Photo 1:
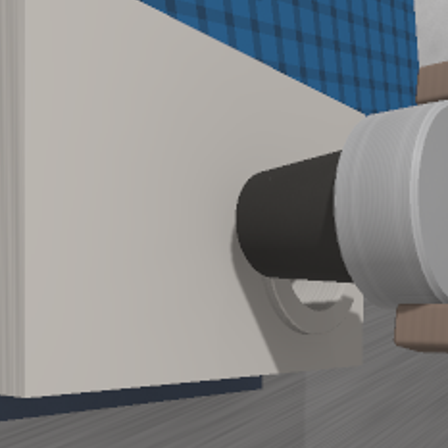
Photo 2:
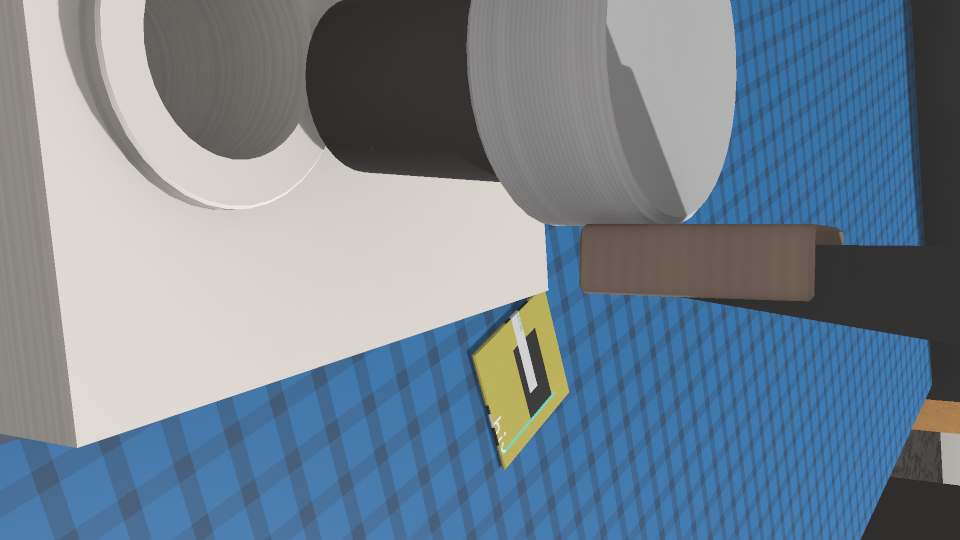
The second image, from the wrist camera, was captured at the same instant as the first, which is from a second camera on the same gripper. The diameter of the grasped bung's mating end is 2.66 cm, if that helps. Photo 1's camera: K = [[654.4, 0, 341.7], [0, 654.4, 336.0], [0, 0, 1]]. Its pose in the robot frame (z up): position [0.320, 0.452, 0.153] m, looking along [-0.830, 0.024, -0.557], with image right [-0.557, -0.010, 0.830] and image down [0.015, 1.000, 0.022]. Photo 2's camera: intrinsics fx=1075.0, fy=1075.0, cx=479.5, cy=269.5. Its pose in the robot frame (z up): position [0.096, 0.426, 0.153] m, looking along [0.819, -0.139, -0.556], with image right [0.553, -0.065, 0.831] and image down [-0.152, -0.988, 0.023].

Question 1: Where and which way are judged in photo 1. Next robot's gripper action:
Shift the grasped bung 8 mm down in the image and 20 mm away from the camera. Then guide it straight in.
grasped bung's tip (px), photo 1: [271, 225]
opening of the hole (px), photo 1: [319, 256]
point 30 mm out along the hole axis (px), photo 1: [429, 250]
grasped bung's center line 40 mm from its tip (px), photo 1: [438, 209]
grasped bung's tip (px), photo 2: [365, 85]
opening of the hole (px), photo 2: [236, 45]
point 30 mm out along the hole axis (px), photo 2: [441, 18]
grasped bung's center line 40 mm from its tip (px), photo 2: [638, 61]
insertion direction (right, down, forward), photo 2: [-0.83, -0.02, 0.56]
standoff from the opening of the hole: 2 mm
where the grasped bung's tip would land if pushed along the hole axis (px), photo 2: [353, 87]
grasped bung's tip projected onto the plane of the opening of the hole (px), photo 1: [264, 225]
